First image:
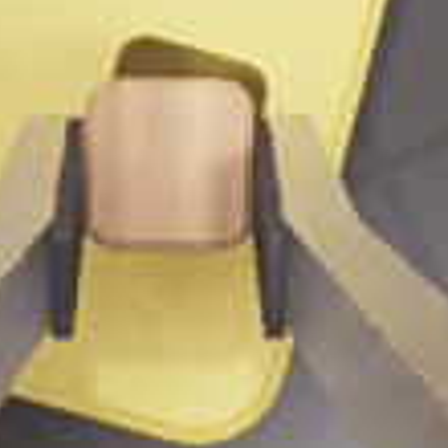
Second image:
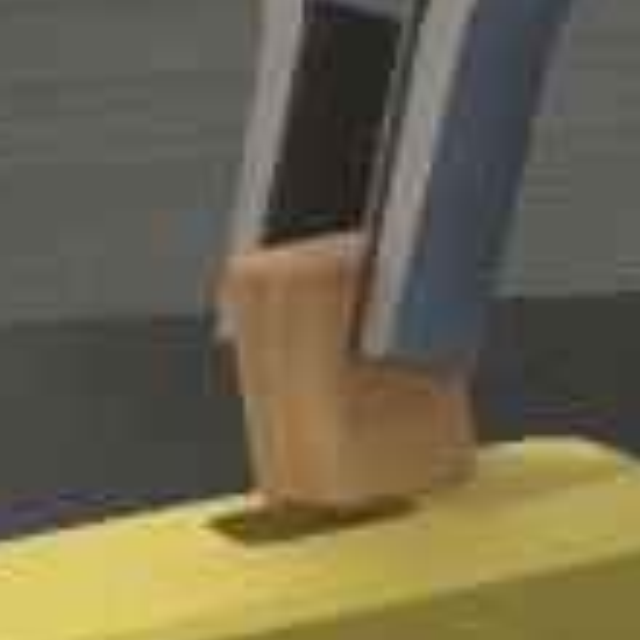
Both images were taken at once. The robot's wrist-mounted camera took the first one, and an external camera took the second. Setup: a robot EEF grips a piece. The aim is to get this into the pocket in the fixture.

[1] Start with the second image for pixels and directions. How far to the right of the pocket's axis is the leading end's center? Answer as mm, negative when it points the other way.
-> 5.2
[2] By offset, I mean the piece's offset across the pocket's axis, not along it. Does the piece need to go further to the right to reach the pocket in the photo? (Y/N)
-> N
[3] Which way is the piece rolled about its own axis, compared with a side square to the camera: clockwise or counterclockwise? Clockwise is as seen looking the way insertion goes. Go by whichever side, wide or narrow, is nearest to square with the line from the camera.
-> Counterclockwise
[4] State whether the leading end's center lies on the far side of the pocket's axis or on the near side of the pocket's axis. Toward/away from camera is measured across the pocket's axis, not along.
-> Far side
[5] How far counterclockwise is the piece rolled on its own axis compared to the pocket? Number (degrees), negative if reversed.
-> 16
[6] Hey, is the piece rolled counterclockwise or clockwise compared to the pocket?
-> Counterclockwise
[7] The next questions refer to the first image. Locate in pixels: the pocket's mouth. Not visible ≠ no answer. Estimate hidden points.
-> [179, 123]
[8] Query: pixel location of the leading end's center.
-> [168, 176]
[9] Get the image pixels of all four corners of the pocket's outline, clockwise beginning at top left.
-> [125, 27], [275, 69], [234, 221], [81, 178]
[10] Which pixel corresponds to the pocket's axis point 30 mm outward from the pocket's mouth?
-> [181, 96]
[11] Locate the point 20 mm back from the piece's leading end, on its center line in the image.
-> [168, 164]
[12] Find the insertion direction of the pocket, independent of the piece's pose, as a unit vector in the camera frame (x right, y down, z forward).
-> [0.00, 0.13, 0.99]
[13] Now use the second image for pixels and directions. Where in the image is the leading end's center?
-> [368, 487]
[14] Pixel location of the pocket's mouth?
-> [311, 516]
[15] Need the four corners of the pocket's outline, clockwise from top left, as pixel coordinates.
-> [197, 520], [371, 485], [428, 512], [247, 549]
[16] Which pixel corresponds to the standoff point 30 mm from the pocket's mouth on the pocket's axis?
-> [259, 169]
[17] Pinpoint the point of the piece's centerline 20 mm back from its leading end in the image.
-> [335, 259]
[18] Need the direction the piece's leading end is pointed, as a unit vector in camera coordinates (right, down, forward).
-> [0.13, 0.97, 0.22]
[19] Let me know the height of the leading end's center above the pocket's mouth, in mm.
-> 1.4 mm
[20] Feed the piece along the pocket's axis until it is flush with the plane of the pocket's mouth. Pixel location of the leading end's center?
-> [370, 503]
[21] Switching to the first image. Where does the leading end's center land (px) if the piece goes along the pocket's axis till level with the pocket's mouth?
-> [168, 176]
